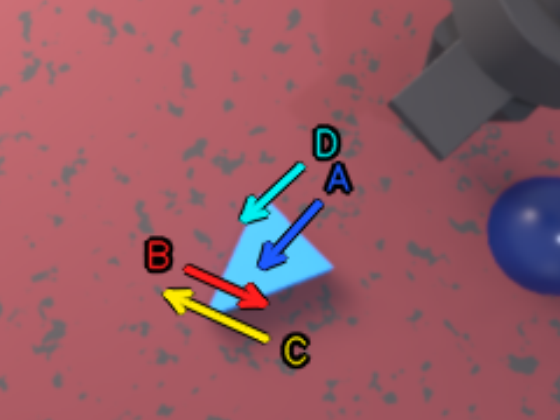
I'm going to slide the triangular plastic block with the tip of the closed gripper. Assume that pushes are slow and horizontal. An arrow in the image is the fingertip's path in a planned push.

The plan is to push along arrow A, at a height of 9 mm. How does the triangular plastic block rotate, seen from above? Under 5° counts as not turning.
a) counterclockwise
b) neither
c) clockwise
b
